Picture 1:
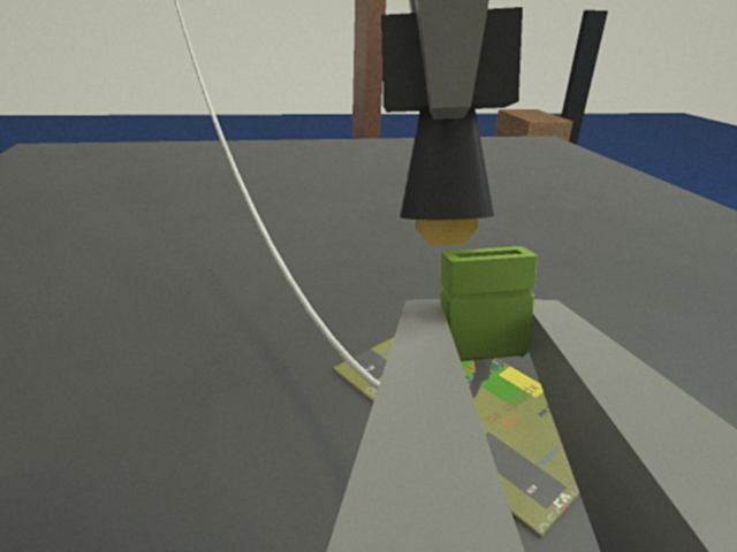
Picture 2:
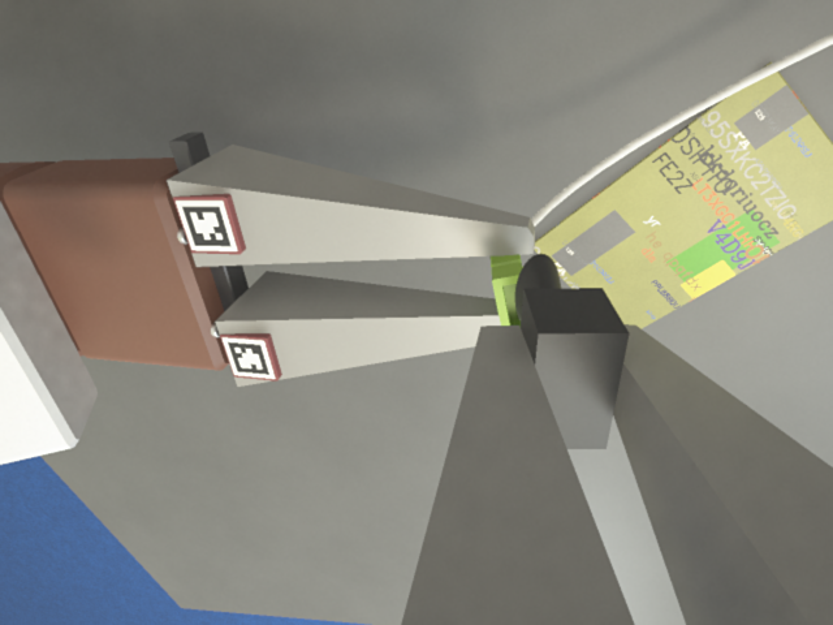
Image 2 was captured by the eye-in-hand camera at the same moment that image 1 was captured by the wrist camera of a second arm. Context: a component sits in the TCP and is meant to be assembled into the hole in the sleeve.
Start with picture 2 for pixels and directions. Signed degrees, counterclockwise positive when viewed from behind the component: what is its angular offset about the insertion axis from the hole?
-13

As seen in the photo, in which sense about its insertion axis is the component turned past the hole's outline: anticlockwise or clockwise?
clockwise

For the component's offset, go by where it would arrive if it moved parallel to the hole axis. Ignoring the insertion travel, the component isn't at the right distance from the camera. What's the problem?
It's too close to the camera.

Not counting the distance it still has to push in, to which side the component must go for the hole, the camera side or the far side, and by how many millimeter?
To the far side, 7.5 mm.

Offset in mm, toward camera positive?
7.5 mm

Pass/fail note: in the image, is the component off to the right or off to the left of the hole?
Off to the right

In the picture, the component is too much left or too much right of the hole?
Too much right

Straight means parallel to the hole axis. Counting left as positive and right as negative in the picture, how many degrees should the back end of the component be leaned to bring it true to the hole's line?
4°

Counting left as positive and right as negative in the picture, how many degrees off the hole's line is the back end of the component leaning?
-4°
